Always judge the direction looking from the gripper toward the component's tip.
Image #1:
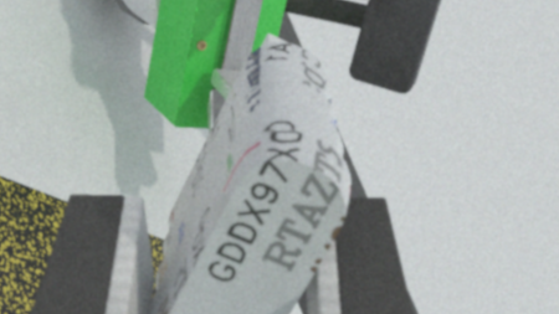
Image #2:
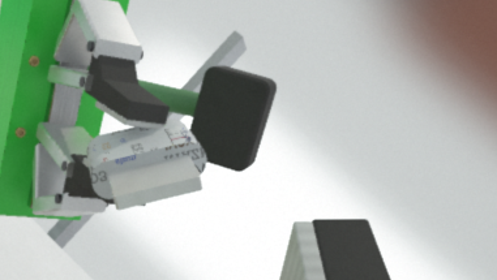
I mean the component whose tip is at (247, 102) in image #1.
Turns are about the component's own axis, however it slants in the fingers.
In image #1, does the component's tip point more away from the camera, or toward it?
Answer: away
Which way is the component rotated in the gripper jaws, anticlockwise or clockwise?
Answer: clockwise
